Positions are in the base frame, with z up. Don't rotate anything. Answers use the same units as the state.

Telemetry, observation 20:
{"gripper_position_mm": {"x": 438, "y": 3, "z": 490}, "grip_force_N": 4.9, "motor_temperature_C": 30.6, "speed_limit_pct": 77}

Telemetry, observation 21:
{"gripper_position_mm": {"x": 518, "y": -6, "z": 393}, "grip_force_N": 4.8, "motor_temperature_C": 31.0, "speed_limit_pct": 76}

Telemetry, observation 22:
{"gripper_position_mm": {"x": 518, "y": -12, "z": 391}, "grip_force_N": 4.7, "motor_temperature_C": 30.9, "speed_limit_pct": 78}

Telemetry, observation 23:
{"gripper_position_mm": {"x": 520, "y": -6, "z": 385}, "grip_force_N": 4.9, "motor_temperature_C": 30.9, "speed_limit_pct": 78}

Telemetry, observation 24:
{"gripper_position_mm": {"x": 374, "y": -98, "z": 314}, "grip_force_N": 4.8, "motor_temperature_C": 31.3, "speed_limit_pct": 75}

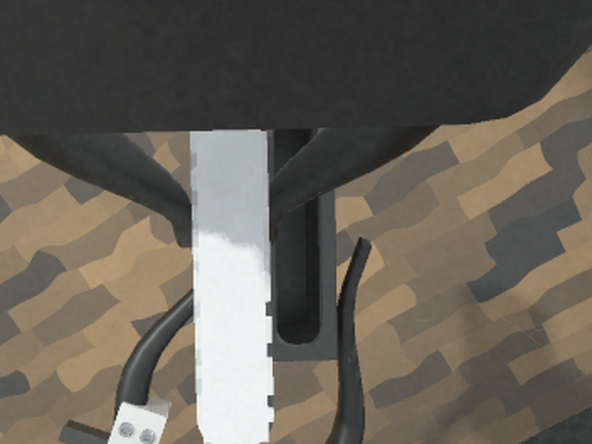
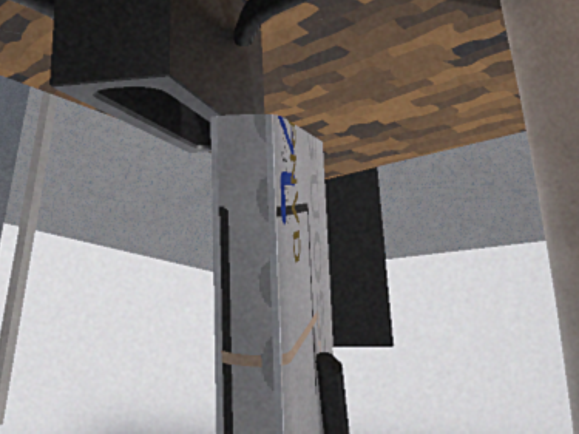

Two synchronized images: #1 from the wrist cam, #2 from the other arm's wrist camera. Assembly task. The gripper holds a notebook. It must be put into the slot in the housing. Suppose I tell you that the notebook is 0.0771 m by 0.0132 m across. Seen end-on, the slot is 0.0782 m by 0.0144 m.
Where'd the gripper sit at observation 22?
{"x": 518, "y": -12, "z": 391}

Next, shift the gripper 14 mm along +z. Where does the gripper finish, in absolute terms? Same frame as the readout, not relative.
{"x": 374, "y": -98, "z": 328}
